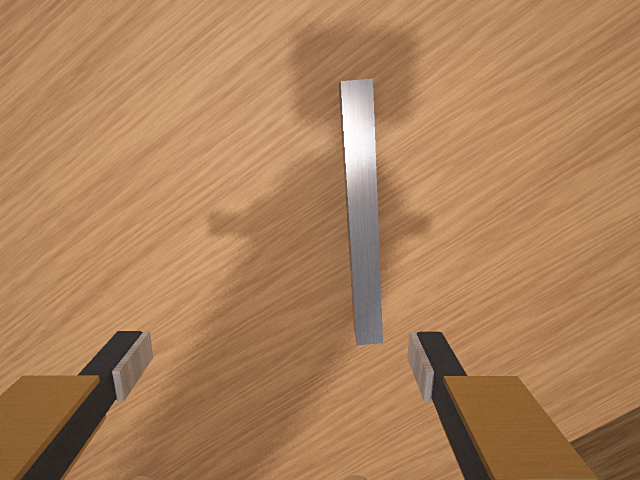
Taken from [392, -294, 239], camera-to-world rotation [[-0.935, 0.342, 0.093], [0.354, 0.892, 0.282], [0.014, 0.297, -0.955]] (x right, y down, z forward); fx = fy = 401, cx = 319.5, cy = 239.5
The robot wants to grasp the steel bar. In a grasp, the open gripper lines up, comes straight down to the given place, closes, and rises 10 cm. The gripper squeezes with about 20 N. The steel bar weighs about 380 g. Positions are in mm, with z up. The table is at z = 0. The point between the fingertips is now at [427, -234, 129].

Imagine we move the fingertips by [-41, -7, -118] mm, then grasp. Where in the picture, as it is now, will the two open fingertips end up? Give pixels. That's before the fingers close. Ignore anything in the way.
[288, 200] and [426, 201]

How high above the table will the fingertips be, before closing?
11 mm

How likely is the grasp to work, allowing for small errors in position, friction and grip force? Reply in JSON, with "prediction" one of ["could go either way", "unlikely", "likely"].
{"prediction": "likely"}
